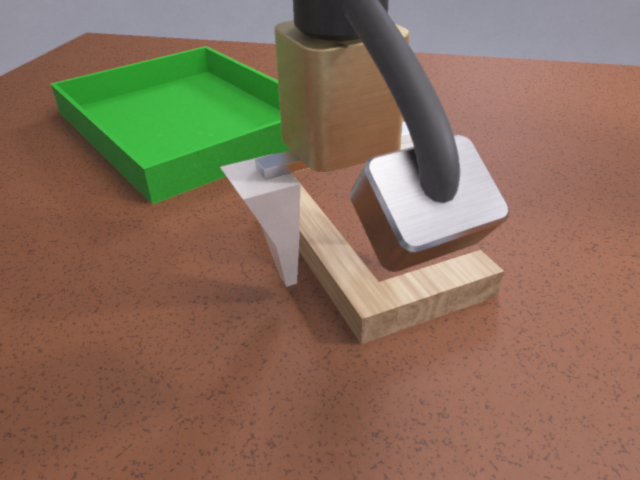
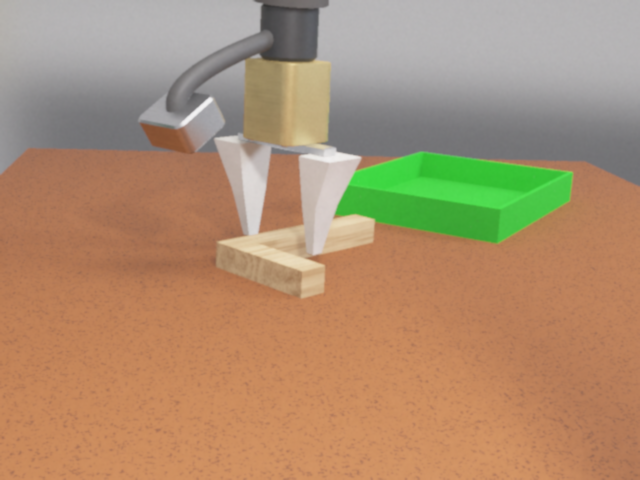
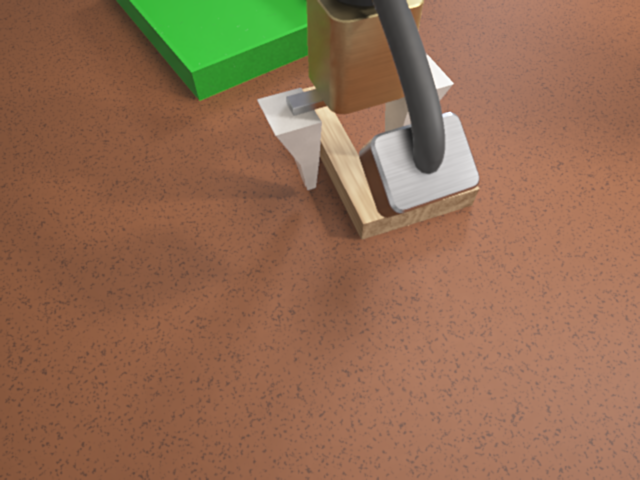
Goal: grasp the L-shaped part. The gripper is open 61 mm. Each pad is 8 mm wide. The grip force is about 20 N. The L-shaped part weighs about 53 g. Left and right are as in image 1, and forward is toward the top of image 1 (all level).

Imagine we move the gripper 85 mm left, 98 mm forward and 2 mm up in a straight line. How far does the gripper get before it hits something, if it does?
About 72 mm
